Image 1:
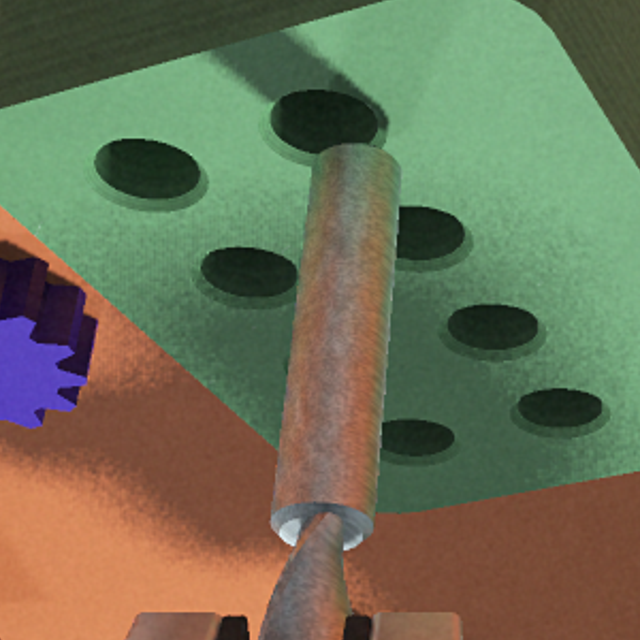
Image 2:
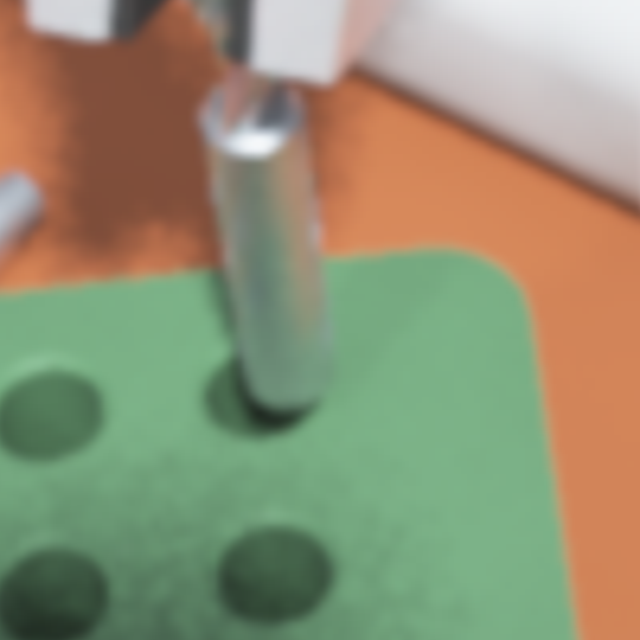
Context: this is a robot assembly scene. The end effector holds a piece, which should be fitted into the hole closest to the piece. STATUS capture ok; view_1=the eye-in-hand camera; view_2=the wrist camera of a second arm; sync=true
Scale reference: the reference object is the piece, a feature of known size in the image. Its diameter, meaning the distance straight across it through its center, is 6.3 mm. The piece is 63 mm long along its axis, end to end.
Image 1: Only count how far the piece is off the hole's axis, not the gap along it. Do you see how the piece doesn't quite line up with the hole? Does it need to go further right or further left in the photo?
It needs to go further left.
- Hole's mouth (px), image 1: (323, 130)
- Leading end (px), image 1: (357, 163)
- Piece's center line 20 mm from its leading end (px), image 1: (333, 412)
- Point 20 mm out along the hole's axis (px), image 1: (294, 372)
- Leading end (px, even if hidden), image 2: (291, 375)
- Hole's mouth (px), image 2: (259, 385)
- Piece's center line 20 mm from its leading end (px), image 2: (264, 191)
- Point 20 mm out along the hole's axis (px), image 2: (230, 205)
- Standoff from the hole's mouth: 2.7 mm
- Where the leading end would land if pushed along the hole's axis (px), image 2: (294, 398)
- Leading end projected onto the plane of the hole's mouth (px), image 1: (360, 133)
